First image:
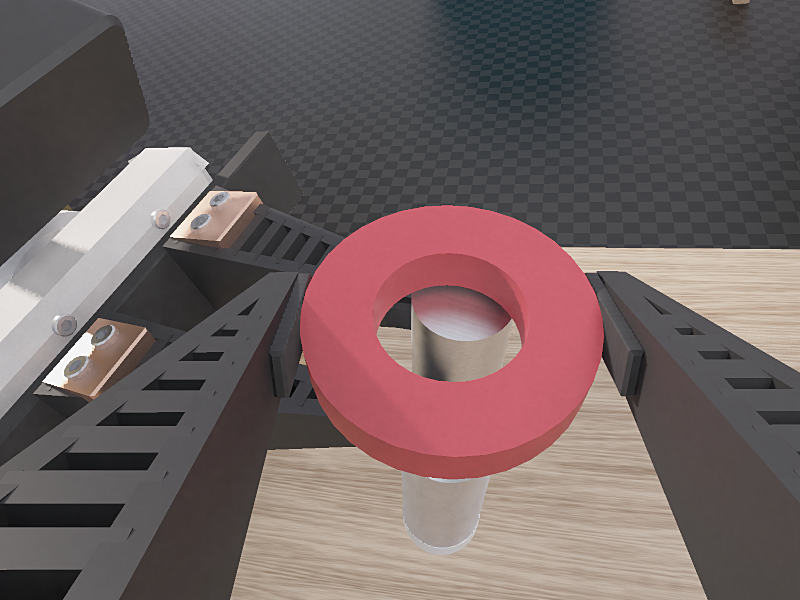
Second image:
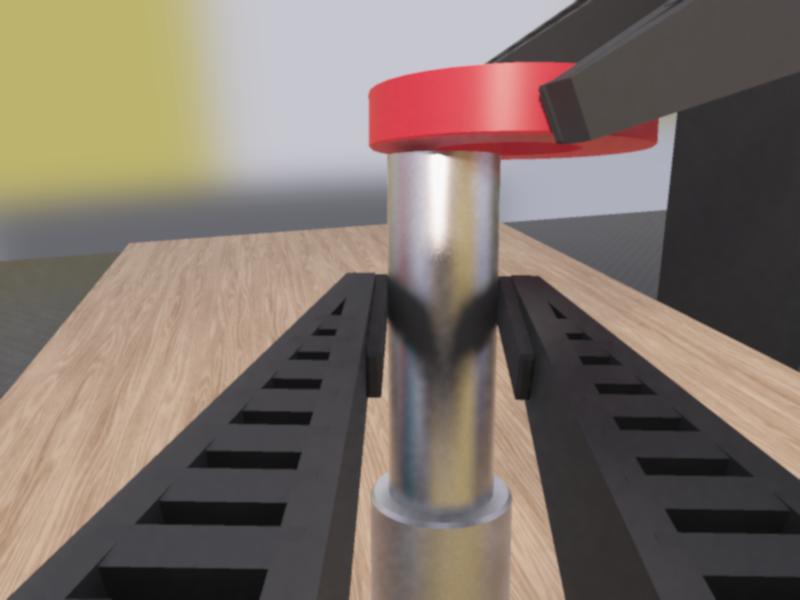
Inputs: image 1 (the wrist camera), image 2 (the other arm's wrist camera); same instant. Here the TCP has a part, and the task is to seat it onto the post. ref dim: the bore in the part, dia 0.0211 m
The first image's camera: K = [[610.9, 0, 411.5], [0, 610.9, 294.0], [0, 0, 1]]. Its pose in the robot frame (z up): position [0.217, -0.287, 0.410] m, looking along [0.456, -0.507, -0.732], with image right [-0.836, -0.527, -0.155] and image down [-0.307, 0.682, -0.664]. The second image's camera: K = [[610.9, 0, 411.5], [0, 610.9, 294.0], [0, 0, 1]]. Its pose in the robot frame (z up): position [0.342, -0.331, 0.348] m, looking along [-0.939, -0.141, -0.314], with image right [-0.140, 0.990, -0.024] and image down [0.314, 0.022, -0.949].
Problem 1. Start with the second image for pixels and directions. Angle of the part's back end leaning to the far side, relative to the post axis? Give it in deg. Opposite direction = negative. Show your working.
Leading end at (508, 149)
10 mm back along its center line: (509, 77)
If it were straight, that would be at (509, 77)
The difference has a component of 0.0 px to the near side
At about 1.5 px/mm, that's 0.0 / 1.5 = 0.0 mm
Its back end leans asin(0.0 / 10) = 0° that way
=> 0
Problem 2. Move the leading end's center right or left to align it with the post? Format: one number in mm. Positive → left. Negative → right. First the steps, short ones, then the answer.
Leading end at (508, 149), post at (443, 155)
Gap along the axis ≈ 1.0 mm
Pushed straight on, it lands at (508, 156)
Its miss has a component of 64.3 px right
Scale that way ≈ 6.95 px/mm
Offset = 64.3 / 6.95 = 9.3 mm
=> +9.3
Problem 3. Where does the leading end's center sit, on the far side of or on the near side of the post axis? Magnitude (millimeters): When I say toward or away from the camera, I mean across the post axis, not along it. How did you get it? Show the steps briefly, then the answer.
The second image: leading end at (508, 149), post at (443, 155)
The first image: leading end at (448, 342), post at (463, 296)
Let g be the gap along the axis, d the offset away from the second image's camera, and s the offset to the right in the second image
s ≈ 9.2 mm
In the second image it looks 0.9 mm out along the axis: 1.0 g - 0.08 d = 0.9
In the first image it looks -1.5 mm across the axis (right is positive): 0.93 d - 0.37 s = -1.5
Solving: g = 1.1 mm, d = 2.0 mm
=> Far side, 2.0 mm
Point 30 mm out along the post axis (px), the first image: (480, 141)
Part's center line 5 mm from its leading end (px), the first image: (449, 323)
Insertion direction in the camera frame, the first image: [0.00, 0.60, 0.80]
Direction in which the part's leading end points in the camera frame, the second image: [0.00, 0.99, 0.14]
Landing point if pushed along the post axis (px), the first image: (448, 346)
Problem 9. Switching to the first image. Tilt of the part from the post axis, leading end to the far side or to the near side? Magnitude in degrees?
0 degrees
